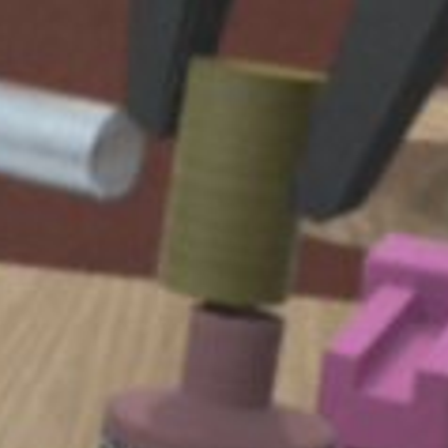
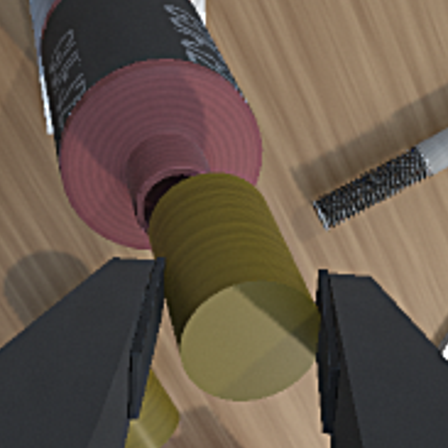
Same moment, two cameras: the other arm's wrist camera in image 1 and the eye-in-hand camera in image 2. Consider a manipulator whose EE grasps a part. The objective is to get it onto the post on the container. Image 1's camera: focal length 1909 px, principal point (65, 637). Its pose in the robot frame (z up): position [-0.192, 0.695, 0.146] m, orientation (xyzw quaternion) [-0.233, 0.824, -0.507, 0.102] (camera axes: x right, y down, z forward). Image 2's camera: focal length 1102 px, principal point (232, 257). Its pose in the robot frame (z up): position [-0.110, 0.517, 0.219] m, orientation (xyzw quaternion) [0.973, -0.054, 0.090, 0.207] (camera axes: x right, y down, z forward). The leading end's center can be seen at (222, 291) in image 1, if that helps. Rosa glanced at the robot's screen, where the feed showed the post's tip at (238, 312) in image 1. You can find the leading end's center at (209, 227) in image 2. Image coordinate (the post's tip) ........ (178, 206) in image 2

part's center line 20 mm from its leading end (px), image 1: (246, 149)
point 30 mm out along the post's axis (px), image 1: (275, 93)
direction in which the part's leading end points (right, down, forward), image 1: [-0.14, 0.92, 0.36]
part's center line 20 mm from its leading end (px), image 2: (235, 297)
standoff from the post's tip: 2 mm
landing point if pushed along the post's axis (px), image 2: (207, 221)
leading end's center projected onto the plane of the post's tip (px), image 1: (220, 303)

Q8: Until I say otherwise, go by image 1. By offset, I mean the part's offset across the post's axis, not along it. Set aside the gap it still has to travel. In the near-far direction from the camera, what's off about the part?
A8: It's too far from the camera.

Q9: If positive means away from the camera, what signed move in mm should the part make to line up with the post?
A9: -5 mm

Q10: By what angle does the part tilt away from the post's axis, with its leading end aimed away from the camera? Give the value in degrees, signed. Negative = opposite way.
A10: 0

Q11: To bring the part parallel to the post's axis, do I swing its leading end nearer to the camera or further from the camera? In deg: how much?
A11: 0°
